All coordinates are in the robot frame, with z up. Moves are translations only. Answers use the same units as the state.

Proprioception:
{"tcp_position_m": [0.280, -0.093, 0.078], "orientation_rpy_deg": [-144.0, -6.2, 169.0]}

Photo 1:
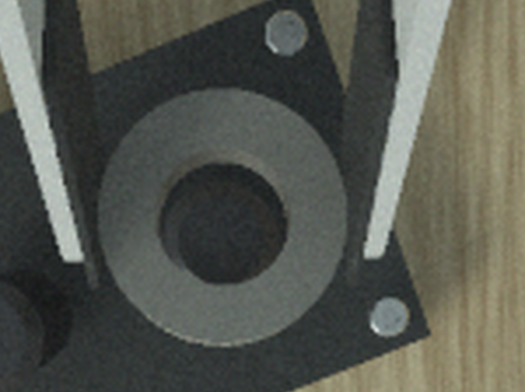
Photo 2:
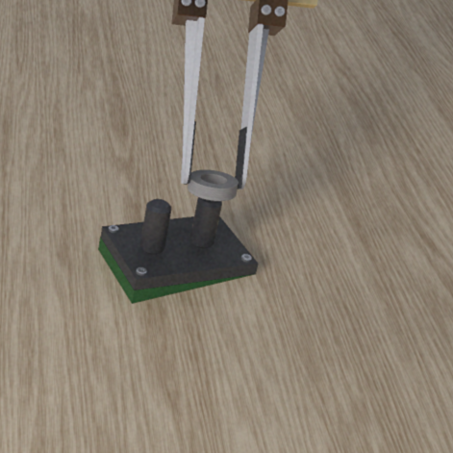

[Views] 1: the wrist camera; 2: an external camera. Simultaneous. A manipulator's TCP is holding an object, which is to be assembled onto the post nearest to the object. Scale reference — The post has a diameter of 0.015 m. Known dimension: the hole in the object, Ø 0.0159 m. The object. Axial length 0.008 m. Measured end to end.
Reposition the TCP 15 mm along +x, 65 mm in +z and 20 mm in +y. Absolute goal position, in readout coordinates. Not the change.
[0.295, -0.073, 0.143]
